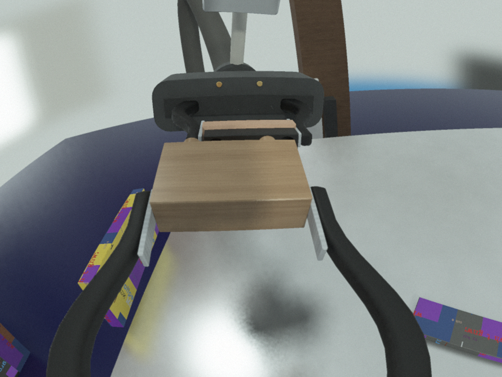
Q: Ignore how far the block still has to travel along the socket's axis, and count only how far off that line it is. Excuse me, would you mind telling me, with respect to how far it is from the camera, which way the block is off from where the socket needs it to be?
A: Too near the camera

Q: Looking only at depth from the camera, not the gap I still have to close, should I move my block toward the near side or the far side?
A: Toward the far side.

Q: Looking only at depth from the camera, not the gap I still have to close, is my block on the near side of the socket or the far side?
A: It's on the near side.

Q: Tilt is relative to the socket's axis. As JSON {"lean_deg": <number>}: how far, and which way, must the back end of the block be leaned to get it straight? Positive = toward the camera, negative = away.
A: {"lean_deg": 15}

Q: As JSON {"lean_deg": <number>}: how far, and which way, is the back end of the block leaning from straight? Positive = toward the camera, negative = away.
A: {"lean_deg": -15}

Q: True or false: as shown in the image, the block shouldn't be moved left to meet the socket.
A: True

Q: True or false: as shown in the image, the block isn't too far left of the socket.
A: False

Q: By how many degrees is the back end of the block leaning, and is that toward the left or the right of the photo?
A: 4°, toward the left.
